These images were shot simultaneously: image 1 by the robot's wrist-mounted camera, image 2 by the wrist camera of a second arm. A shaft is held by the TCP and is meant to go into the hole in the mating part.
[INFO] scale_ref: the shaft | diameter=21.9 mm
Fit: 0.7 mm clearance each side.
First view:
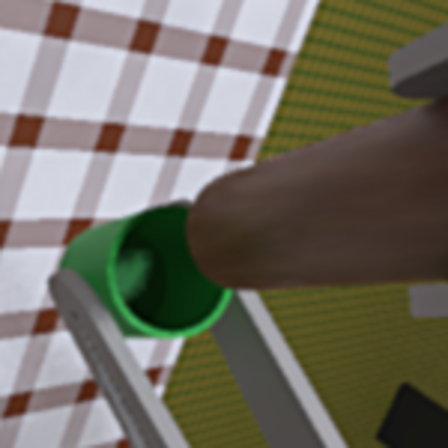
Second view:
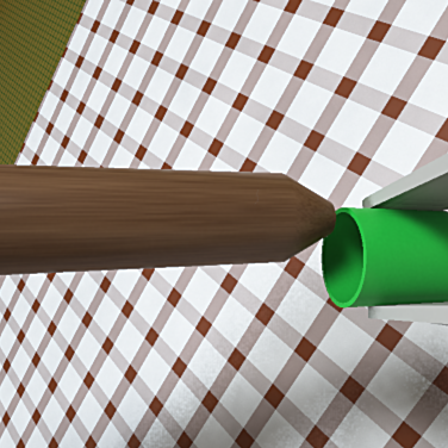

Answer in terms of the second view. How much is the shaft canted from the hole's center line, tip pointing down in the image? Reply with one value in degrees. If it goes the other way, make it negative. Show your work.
Tip at [328, 218]
50 mm back along its center line: [119, 219]
If it were straight, that would be at [119, 212]
The difference has a component of 7.9 px down in the image
At about 4.64 px/mm, that's 7.9 / 4.64 = 1.7 mm
Its rear end leans asin(1.7 / 50) = 2° that way, so its tip points up in the image
Final answer: -2
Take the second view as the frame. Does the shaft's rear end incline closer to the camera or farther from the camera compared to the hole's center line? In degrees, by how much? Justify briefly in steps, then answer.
If it were straight, the shaft would be seen about 66° from end-on
It's seen about 65° from end-on
Its rear end leans 66 - 65 = 1° closer to the camera, so its tip points farther from the camera
Final answer: 1° closer
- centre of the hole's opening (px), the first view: [172, 271]
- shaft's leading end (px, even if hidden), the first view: [217, 236]
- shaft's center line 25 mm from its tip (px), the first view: [271, 225]
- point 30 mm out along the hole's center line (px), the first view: [238, 260]
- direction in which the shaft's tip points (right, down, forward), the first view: [-0.39, 0.07, 0.92]
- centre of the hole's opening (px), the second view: [341, 257]
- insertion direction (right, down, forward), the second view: [0.95, -0.03, 0.32]
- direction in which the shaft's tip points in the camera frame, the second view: [0.94, -0.06, 0.32]
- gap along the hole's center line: 2.3 mm
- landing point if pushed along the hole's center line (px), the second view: [336, 218]
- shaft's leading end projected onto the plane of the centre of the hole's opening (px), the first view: [212, 237]
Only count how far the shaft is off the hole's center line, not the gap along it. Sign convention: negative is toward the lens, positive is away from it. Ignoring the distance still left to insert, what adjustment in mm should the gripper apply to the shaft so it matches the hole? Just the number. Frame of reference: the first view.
-9.4
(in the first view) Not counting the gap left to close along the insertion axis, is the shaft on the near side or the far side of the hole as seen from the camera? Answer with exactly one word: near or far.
far
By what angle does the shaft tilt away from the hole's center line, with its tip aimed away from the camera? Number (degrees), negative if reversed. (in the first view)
+2
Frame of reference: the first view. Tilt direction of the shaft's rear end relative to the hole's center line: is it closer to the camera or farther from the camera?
closer
